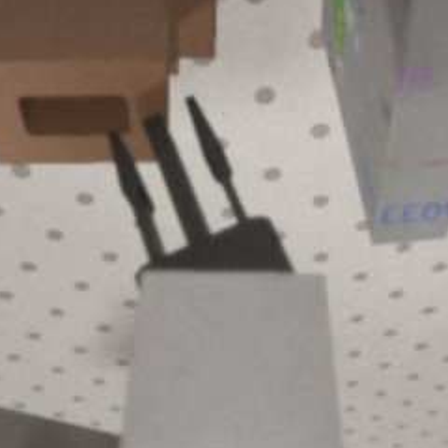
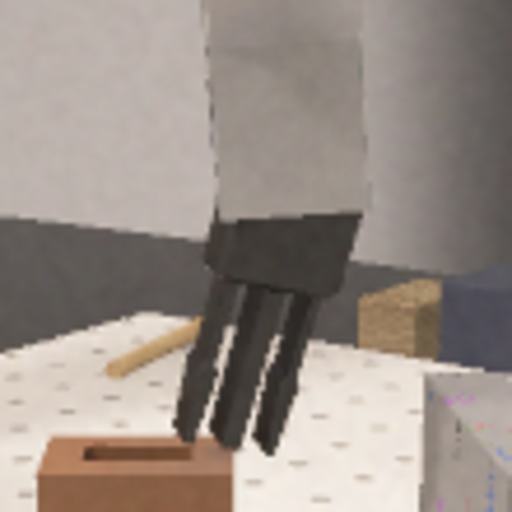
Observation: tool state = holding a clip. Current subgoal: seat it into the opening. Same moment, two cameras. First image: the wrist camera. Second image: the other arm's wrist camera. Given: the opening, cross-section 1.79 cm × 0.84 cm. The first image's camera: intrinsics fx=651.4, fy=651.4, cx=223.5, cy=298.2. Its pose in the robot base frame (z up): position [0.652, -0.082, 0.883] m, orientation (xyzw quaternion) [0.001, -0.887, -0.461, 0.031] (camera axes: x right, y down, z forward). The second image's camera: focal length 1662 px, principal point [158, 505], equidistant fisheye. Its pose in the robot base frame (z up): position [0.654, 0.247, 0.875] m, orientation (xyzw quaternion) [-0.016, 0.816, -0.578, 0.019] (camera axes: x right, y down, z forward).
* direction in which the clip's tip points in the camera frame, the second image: [-0.25, 0.89, 0.37]
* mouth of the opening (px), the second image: [138, 453]
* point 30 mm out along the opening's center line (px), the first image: [59, 255]
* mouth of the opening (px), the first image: [75, 116]
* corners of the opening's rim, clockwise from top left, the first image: [15, 96], [127, 95], [131, 135], [27, 136]
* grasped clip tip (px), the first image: [158, 129]
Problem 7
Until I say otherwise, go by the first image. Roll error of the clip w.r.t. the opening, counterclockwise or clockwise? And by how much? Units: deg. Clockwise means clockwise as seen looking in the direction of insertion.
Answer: counterclockwise, 18°
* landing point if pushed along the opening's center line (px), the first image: [158, 120]
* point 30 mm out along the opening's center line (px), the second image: [135, 271]
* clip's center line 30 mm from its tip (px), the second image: [273, 265]
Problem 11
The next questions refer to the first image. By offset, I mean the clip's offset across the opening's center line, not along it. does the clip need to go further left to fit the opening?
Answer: yes
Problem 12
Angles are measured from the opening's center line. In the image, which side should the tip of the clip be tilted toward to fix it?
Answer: Right
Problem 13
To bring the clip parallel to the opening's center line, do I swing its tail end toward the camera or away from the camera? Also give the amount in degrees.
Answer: 0°
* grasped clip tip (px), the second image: [223, 441]
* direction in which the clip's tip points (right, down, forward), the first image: [-0.31, -0.81, 0.50]
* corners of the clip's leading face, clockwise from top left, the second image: [171, 424], [260, 438], [274, 457], [184, 444]
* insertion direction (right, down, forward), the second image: [0.01, 0.94, 0.33]
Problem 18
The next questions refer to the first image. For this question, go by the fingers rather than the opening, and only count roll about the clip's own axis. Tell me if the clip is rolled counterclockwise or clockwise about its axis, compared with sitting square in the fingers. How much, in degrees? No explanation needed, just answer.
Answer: counterclockwise, 16°
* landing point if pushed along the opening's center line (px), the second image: [223, 455]
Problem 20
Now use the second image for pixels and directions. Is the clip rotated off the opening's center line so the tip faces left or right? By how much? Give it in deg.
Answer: left, 15°
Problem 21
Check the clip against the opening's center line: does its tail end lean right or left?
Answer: right
